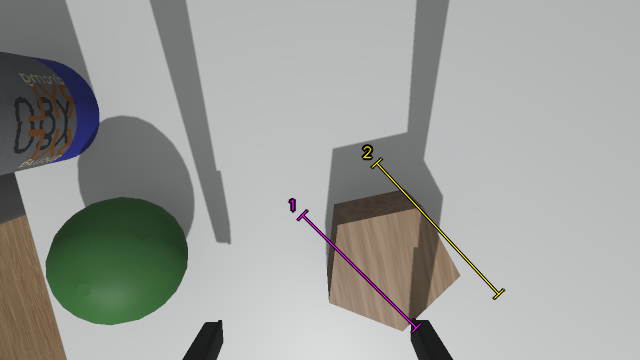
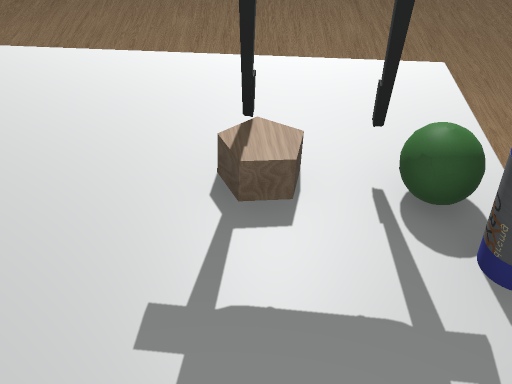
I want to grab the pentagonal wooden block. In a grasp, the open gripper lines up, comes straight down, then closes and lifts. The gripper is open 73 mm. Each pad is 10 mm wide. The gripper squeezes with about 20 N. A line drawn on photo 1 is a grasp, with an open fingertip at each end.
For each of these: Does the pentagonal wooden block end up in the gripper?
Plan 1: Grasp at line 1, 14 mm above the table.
Yes
